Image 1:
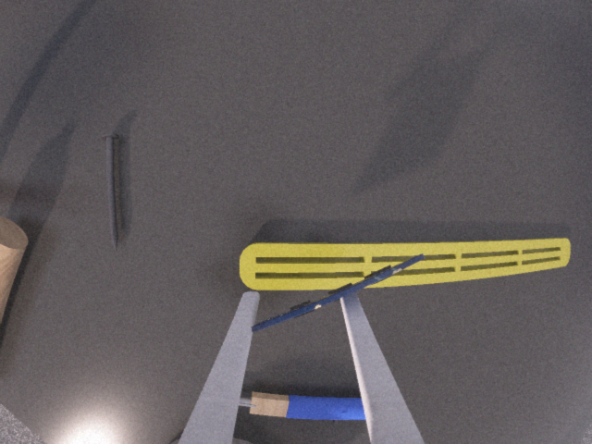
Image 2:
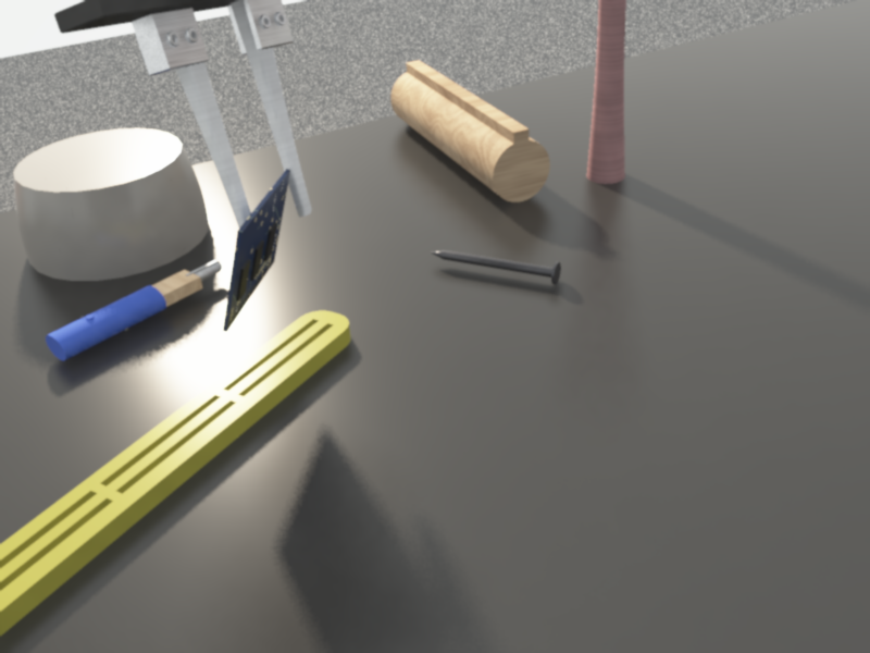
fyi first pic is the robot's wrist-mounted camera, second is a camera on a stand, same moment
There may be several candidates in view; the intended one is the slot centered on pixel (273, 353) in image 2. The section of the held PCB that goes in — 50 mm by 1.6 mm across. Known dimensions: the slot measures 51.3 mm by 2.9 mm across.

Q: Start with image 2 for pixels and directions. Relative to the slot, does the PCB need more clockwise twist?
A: Yes.
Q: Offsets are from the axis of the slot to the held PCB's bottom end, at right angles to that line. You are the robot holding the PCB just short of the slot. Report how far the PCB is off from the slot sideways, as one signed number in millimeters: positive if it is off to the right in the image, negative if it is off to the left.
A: -4.2 mm
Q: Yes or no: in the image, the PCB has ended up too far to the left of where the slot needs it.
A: Yes
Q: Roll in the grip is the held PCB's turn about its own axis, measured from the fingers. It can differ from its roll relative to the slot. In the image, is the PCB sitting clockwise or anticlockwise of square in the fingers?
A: anticlockwise
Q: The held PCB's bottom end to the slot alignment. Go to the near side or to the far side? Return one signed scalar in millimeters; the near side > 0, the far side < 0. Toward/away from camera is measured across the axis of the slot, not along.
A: 1.4
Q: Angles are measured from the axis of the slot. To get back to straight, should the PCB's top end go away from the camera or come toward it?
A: Away
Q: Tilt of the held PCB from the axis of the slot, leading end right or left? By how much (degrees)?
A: 16 degrees left
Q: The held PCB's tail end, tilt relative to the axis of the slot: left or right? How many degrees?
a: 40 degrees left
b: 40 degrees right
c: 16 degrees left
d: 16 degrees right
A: d
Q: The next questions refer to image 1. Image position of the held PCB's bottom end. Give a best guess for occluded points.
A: [327, 297]
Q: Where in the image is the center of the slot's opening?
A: [311, 275]
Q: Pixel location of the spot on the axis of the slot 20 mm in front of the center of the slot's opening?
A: [320, 284]
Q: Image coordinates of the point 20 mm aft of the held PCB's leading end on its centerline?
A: [334, 295]
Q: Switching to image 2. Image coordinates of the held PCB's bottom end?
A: [250, 294]
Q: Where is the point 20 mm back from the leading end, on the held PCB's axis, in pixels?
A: [257, 246]
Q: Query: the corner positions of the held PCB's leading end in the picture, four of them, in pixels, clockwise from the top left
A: [269, 261], [273, 263], [227, 331], [222, 330]
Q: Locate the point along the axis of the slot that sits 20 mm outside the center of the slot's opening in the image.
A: [264, 306]
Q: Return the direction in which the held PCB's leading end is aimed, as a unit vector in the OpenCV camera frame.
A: [-0.24, 0.80, 0.55]
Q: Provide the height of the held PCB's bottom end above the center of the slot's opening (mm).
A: 24.8
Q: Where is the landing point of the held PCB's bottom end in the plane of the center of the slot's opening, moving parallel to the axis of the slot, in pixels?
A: [261, 353]
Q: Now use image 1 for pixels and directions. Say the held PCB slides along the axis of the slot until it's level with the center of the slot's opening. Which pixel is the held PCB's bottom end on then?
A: [315, 283]
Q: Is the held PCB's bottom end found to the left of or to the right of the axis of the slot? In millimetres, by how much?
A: 2.0 mm right
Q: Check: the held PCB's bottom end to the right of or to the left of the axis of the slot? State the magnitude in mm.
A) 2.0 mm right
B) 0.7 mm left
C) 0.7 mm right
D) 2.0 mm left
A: A
